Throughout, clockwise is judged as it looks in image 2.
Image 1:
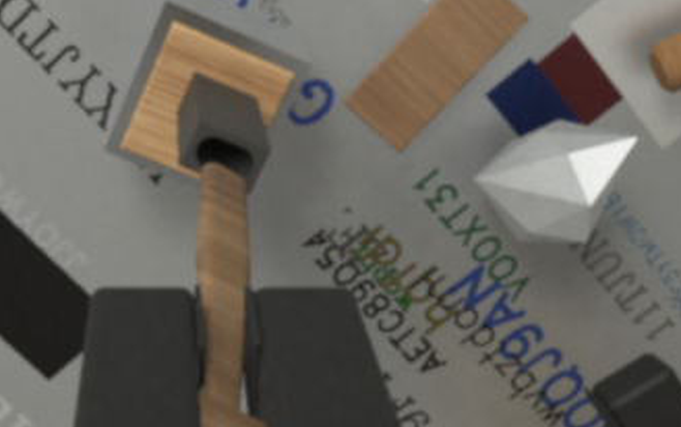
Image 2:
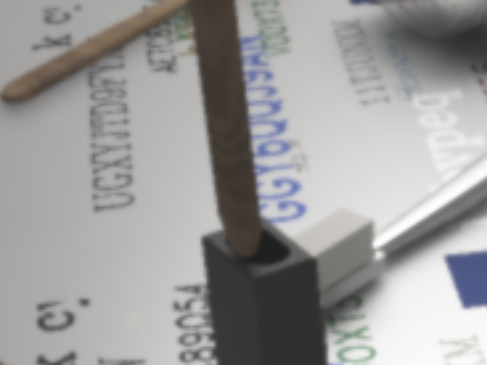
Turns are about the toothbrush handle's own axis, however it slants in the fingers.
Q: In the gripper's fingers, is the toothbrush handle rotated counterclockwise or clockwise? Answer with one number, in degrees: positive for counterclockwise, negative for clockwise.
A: -29
